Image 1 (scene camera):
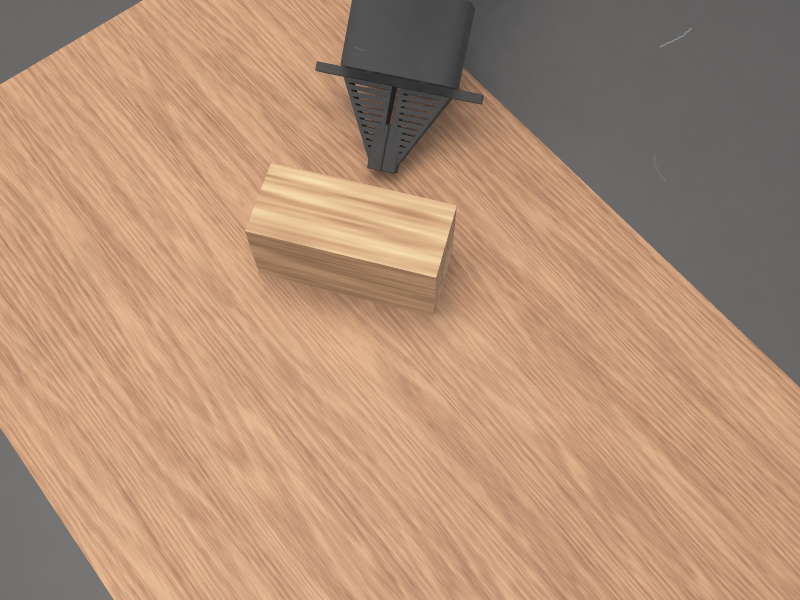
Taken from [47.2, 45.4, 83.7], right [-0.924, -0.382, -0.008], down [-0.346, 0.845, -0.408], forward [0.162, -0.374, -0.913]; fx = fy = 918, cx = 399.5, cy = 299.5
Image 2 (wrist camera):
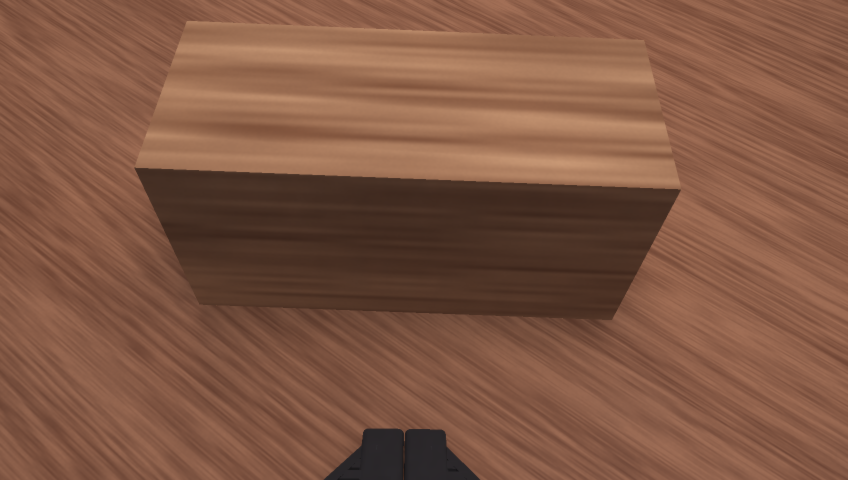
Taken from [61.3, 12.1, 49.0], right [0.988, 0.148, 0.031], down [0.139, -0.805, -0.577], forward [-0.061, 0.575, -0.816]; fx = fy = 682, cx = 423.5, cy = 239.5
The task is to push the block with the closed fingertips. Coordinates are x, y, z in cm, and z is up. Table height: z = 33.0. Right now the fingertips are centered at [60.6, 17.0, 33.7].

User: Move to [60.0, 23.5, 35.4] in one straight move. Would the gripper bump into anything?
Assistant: Yes

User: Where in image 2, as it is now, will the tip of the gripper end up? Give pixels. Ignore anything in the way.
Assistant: [422, 184]
